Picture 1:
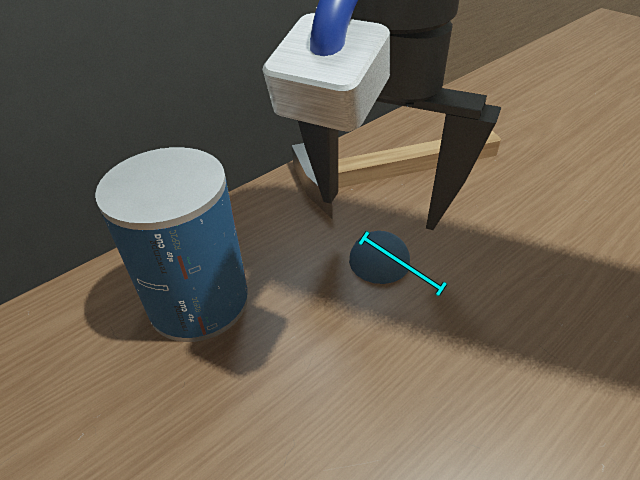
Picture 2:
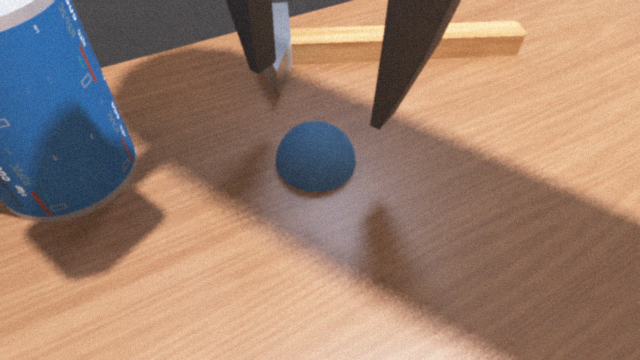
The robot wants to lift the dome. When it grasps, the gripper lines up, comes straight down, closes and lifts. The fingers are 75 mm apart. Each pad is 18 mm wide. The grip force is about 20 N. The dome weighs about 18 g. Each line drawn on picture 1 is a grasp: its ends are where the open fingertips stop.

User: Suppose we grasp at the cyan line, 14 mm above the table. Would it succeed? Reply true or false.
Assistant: false

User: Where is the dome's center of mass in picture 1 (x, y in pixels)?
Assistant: (380, 252)
